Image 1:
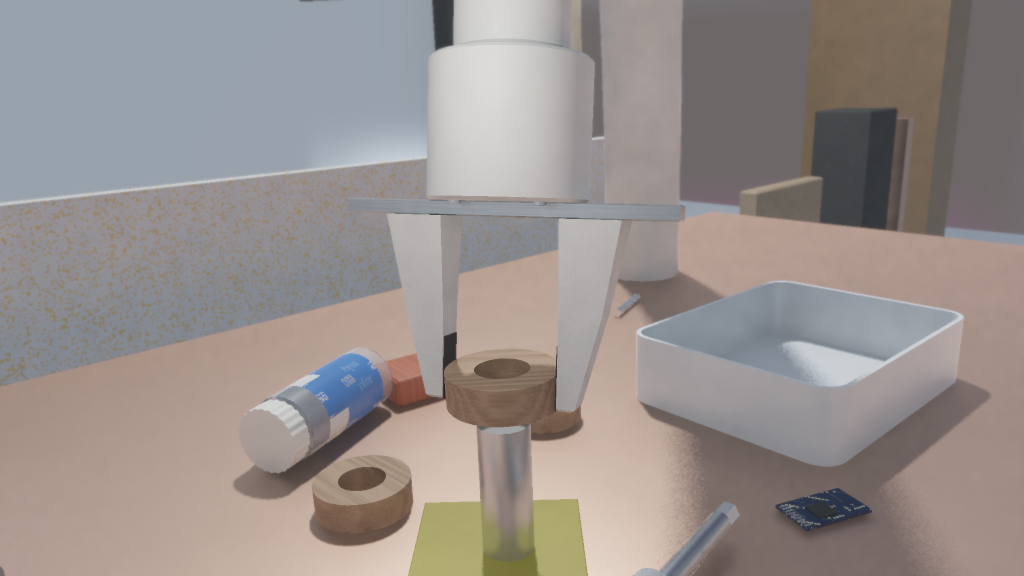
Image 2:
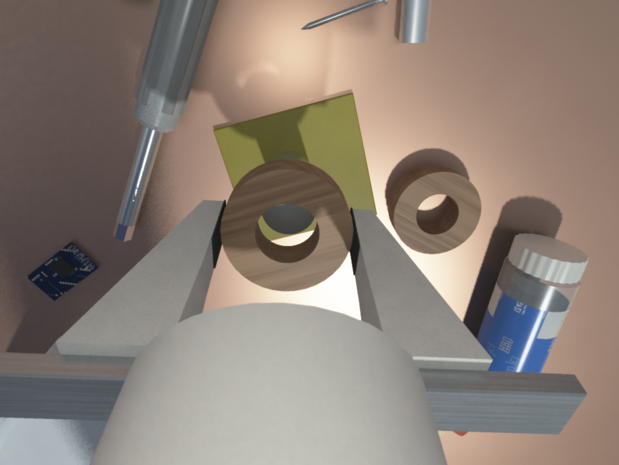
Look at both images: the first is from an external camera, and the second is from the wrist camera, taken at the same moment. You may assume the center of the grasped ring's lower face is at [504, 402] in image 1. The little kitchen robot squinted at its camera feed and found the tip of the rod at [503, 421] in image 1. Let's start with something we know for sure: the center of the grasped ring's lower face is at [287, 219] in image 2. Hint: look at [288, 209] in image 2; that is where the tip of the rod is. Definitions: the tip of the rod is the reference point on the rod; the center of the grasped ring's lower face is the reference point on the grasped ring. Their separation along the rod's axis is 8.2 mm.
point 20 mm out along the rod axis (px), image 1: [501, 375]
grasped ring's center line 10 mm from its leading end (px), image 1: [502, 379]
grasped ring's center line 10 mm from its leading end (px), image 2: [287, 229]
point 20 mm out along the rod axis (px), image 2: [288, 228]
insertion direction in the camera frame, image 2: [-0.03, -0.40, 0.92]
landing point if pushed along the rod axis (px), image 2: [287, 211]
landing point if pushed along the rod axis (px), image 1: [504, 420]
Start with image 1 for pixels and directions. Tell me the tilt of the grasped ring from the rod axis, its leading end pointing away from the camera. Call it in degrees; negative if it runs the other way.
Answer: 0
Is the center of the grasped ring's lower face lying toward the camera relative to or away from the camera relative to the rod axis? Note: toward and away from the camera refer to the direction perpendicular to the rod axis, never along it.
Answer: away
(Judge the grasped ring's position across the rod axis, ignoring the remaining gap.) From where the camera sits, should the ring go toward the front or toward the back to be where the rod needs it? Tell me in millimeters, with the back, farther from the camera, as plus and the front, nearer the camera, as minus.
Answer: -0.9 mm
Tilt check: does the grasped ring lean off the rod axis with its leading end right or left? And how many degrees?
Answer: 1° right
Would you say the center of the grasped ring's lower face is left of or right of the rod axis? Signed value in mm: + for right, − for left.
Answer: 0.7
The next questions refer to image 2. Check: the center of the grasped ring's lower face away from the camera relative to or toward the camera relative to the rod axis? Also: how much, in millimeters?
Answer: 1.0 mm away
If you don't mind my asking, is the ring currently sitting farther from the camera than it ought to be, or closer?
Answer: farther
